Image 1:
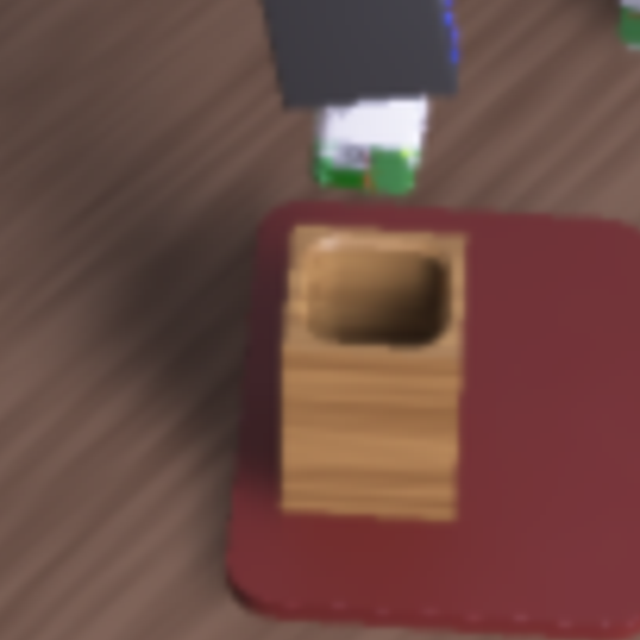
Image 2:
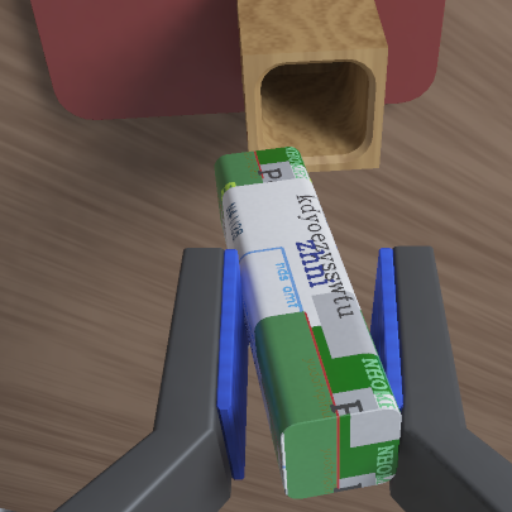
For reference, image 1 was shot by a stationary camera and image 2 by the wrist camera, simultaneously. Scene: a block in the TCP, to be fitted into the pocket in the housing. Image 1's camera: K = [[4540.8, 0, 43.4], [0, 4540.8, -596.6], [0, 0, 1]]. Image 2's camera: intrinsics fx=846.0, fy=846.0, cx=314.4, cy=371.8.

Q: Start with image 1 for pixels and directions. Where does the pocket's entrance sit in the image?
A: (376, 291)
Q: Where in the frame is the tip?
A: (363, 151)
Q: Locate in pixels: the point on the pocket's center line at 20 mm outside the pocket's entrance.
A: (379, 187)
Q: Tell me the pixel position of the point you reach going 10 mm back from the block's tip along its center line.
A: (370, 104)
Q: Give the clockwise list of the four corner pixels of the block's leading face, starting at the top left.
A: (314, 106), (415, 118), (412, 196), (309, 184)
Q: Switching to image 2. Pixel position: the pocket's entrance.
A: (315, 115)
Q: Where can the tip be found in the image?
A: (259, 188)
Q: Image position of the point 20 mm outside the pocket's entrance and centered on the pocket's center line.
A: (327, 184)
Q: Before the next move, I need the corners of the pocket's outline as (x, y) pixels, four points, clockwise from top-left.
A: (259, 69), (371, 63), (365, 156), (264, 162)
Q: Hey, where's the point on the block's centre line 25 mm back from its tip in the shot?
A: (287, 278)
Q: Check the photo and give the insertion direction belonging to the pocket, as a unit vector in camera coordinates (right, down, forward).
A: [-0.10, -0.77, 0.63]
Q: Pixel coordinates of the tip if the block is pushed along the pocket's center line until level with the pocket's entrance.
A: (254, 131)
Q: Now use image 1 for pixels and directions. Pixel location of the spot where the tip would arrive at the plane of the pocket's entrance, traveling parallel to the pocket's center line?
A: (360, 235)
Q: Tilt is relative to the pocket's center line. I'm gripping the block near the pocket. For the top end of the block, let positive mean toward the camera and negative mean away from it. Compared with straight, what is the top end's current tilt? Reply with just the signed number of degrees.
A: 6
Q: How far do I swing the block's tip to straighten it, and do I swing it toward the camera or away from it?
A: 6°, toward the camera
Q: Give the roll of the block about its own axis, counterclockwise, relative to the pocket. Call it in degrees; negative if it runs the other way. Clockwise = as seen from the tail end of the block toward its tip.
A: 0
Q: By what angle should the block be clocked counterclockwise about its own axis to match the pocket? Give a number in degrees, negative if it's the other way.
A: 0
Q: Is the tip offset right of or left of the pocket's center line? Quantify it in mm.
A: left, 2.5 mm
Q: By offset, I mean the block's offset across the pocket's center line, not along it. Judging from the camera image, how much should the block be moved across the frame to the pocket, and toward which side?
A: 2.5 mm toward the right
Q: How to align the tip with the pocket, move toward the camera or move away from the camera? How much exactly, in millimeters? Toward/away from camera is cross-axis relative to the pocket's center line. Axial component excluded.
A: toward, 11.3 mm
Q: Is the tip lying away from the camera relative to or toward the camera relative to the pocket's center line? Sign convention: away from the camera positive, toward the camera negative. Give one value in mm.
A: 11.3
